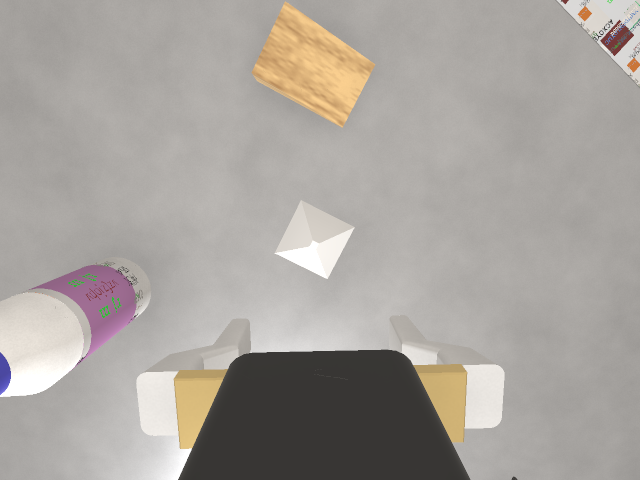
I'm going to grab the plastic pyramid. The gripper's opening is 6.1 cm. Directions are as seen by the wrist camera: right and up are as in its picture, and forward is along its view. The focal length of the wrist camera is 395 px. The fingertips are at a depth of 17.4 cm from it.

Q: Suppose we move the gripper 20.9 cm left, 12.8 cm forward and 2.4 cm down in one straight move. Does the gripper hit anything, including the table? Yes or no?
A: Yes

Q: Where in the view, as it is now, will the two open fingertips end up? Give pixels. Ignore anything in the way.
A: (5, 326) and (85, 324)
